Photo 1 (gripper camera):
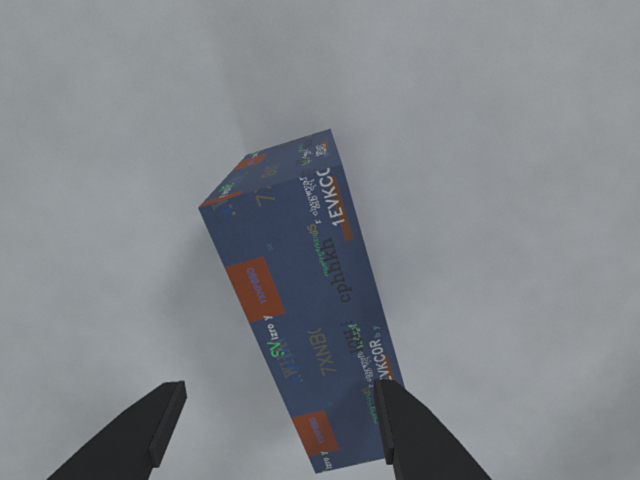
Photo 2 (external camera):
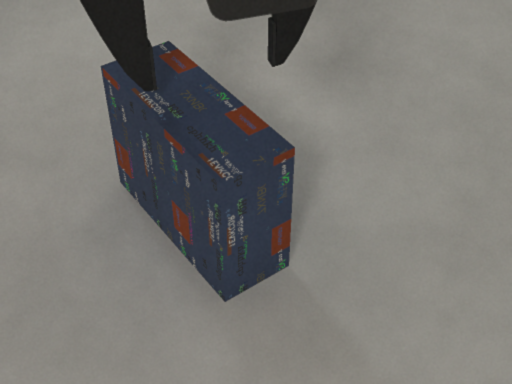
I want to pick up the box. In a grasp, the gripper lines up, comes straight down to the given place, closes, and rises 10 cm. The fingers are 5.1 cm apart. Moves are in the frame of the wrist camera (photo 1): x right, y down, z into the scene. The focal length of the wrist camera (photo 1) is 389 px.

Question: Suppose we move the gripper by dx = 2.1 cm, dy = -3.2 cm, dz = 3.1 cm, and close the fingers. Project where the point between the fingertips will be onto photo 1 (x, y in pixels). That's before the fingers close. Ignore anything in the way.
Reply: (347, 263)

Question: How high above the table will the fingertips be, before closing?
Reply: 3.7 cm

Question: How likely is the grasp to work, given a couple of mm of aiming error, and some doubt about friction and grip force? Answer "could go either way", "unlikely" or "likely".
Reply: unlikely
